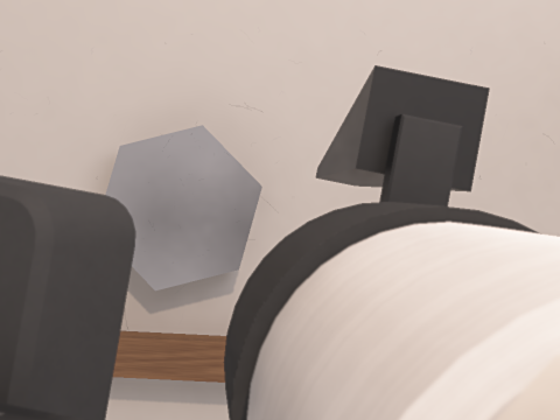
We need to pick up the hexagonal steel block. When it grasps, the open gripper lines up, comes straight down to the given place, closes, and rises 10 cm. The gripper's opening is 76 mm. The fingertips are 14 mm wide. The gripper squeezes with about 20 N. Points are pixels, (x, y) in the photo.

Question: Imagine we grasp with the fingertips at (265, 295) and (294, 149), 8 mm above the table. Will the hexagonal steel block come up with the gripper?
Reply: No.
